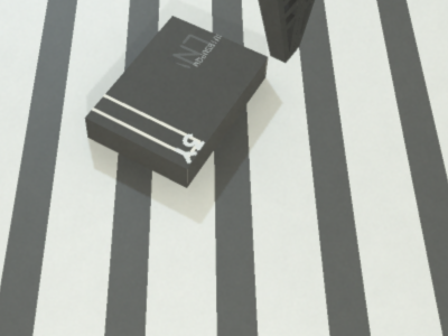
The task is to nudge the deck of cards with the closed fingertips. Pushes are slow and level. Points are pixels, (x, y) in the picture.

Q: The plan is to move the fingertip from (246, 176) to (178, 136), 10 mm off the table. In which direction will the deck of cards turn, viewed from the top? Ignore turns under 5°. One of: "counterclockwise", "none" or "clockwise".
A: clockwise
